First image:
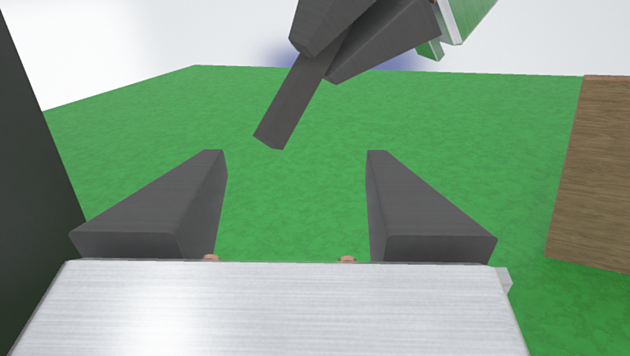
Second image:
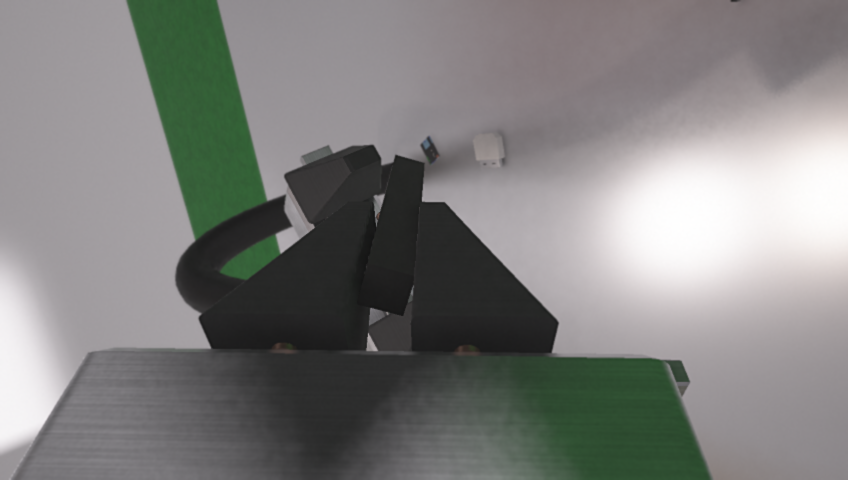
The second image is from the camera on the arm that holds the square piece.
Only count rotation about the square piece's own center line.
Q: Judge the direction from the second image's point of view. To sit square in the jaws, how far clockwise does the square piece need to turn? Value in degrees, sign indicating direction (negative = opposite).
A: -16
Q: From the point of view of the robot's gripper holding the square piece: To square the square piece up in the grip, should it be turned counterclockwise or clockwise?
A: counterclockwise
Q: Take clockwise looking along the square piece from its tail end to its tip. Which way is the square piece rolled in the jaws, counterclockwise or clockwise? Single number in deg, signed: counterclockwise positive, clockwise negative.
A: -16
